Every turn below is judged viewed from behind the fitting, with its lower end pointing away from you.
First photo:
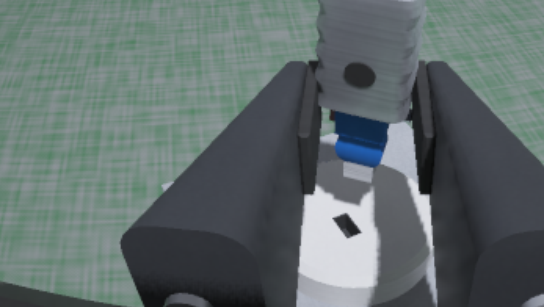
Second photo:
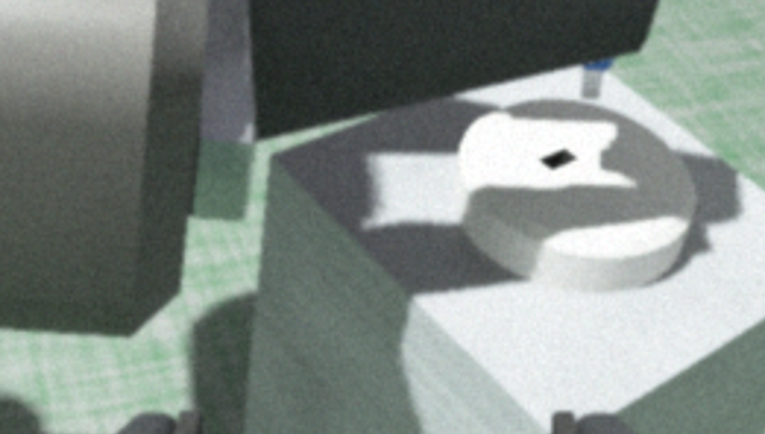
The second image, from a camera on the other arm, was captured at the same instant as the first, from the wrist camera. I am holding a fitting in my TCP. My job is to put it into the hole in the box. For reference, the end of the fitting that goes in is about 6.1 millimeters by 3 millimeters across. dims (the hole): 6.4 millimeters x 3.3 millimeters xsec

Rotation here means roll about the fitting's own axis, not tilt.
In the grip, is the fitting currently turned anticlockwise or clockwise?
Clockwise
